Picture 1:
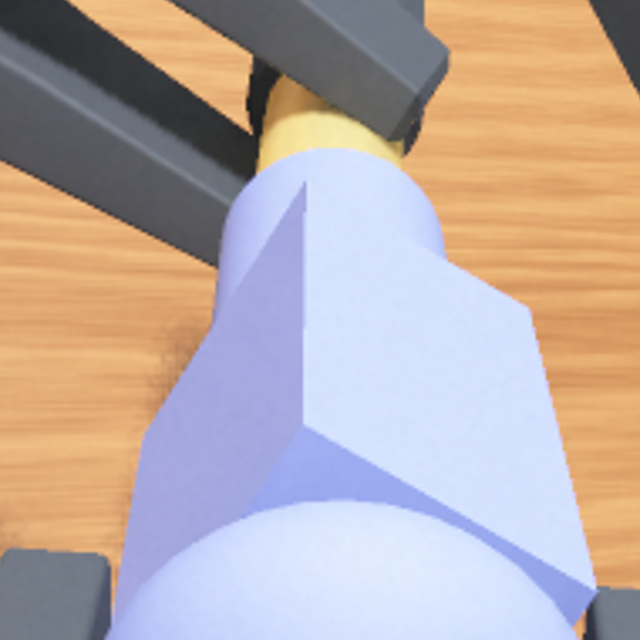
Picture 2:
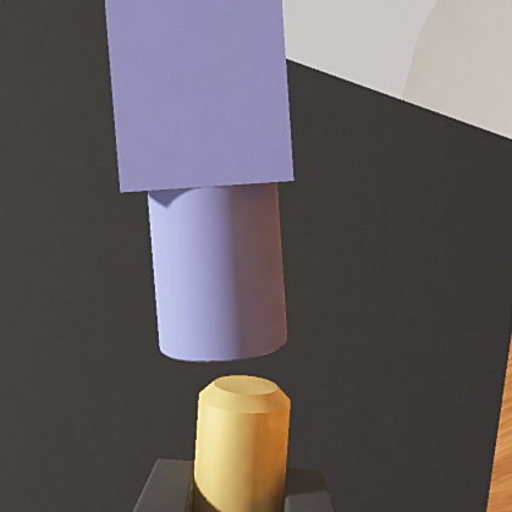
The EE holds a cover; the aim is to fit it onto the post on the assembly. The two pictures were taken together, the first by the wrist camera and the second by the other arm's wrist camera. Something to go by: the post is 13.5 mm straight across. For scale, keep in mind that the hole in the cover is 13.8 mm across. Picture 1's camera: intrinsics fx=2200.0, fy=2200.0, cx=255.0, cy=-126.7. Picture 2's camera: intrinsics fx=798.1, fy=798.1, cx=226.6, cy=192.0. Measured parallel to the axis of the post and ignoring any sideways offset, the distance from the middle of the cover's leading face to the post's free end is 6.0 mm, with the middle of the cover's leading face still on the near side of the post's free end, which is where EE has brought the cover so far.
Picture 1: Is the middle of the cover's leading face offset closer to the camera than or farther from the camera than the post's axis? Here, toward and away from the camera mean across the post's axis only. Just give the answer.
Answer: Closer
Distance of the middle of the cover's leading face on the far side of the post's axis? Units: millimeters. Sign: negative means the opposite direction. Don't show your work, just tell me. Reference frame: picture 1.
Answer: -3.5
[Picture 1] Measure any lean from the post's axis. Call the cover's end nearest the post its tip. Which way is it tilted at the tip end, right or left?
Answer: left
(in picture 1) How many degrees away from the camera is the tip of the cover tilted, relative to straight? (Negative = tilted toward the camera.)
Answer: 7°
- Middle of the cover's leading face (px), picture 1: (332, 253)
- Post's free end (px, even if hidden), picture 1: (322, 256)
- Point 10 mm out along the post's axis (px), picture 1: (317, 314)
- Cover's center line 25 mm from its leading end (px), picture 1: (334, 379)
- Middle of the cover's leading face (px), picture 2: (223, 344)
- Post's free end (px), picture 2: (245, 384)
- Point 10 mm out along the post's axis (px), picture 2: (249, 317)
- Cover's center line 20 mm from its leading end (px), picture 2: (213, 208)
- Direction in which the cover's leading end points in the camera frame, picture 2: [0.07, 0.99, 0.07]
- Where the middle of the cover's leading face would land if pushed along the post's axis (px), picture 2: (221, 384)
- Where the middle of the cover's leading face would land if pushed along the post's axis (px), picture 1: (334, 220)
